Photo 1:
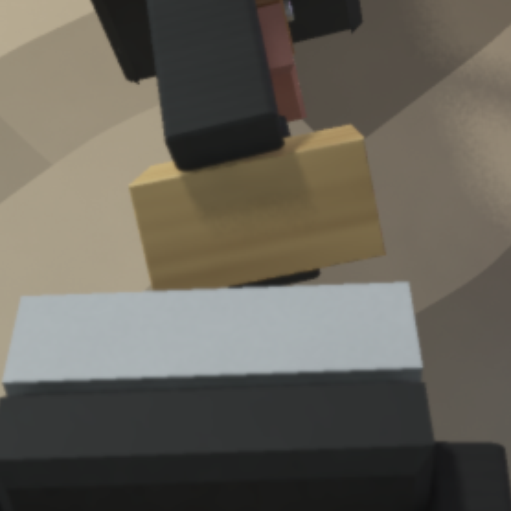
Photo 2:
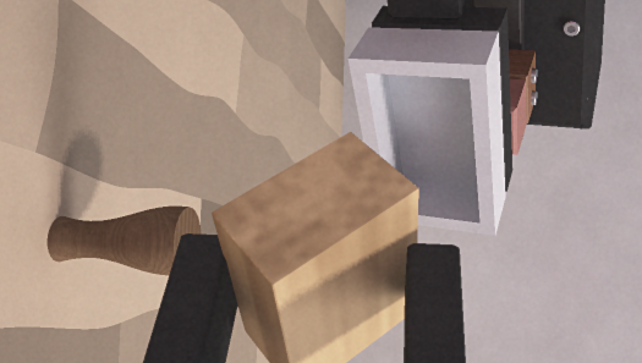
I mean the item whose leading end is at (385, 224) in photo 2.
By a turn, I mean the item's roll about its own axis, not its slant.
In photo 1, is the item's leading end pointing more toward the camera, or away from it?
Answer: Toward
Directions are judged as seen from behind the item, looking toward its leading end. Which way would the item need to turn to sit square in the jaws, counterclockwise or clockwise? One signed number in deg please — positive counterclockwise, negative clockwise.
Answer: -3
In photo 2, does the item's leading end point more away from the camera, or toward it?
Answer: Away
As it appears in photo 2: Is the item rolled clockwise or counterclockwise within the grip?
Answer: Counterclockwise
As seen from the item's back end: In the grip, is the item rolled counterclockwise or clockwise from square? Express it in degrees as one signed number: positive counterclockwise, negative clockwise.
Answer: 3
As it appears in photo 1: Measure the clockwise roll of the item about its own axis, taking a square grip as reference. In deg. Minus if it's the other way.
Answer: 3
